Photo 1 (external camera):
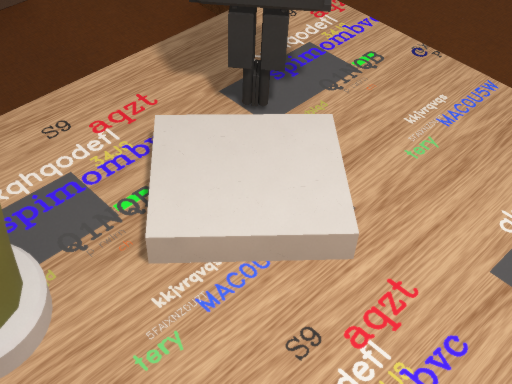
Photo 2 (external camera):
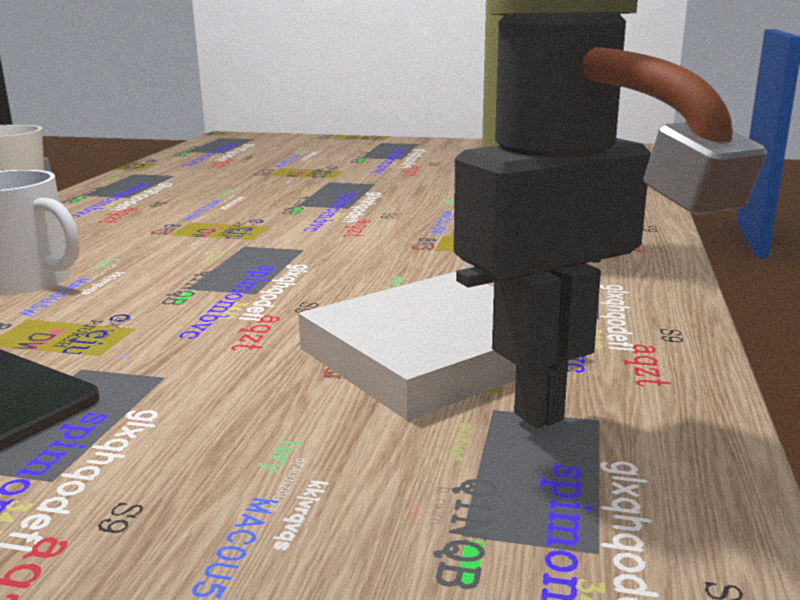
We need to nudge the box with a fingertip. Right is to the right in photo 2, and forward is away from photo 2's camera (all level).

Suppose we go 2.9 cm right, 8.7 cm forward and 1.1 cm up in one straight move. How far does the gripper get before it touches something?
About 6.0 cm
